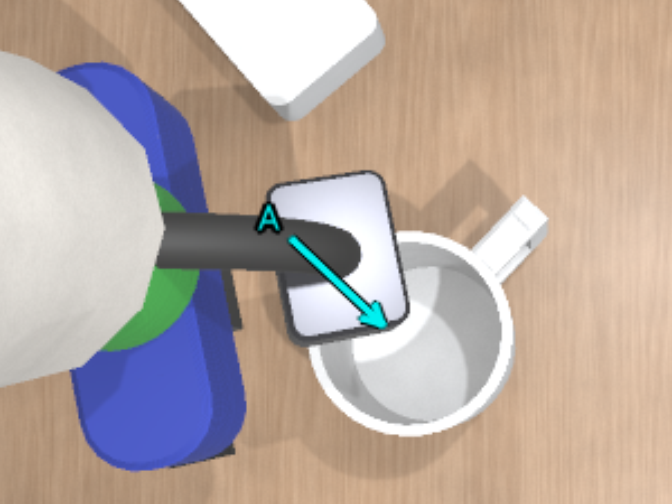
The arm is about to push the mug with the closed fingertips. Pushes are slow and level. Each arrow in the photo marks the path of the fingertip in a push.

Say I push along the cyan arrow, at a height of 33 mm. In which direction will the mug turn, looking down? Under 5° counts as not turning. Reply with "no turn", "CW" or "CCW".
CCW
